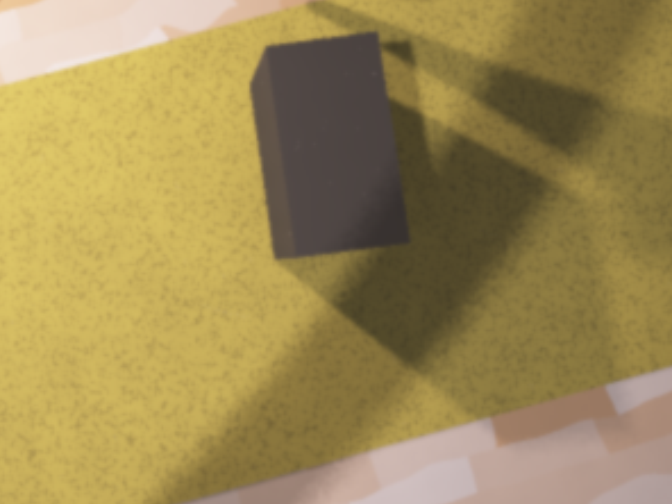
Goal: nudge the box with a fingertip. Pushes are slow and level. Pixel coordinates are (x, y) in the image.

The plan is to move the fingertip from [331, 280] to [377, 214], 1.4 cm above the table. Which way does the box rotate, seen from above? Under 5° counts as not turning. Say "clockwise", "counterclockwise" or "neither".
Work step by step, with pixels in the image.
In the image, it goes mostly up.
The center of mass is at [321, 155]. Projected to the push's height, it's at [313, 161].
The push's line passes right of the center of mass.
Pushing up, right of the center of mass, turns it counterclockwise.
Answer: counterclockwise
